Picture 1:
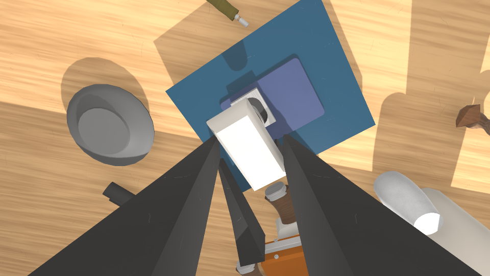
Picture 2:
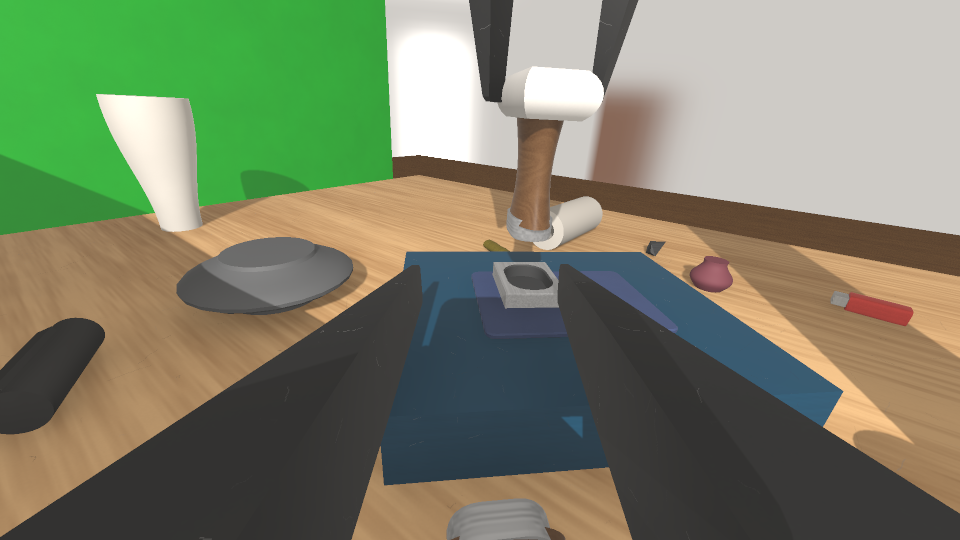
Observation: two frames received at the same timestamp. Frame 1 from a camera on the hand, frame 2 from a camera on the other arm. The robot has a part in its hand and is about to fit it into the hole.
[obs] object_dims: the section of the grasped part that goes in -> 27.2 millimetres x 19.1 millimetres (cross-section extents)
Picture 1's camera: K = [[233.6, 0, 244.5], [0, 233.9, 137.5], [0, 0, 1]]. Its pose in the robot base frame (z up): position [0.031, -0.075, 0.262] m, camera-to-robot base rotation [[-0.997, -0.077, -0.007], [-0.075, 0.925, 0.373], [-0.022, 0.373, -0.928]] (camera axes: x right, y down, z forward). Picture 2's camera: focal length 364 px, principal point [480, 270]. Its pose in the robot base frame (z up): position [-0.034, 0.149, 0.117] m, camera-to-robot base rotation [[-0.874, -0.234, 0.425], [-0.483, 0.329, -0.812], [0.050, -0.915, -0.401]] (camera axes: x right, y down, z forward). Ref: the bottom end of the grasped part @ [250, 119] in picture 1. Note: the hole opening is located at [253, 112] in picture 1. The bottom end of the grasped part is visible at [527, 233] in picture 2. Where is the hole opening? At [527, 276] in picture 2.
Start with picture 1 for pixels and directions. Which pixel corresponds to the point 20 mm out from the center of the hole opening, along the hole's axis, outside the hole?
[253, 119]

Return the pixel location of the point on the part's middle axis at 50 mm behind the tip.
[250, 140]

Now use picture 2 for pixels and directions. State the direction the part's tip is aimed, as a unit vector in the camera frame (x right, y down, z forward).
[-0.05, 0.91, 0.40]

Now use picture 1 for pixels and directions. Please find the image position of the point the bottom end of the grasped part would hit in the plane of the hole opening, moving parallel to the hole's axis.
[250, 112]

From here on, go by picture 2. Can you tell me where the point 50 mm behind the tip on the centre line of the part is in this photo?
[538, 123]

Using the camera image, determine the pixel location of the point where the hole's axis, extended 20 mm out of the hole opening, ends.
[531, 239]

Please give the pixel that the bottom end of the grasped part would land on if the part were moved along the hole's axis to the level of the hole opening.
[522, 274]

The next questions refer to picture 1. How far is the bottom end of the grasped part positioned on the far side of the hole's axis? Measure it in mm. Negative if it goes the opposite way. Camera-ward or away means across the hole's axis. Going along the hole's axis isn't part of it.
-1

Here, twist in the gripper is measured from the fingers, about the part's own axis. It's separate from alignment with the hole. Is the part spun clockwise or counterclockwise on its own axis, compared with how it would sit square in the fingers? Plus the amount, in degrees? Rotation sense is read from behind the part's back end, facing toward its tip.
counterclockwise, 31°

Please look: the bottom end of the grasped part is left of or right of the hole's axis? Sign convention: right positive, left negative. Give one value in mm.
-3

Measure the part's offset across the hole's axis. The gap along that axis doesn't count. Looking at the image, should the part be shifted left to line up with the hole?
No
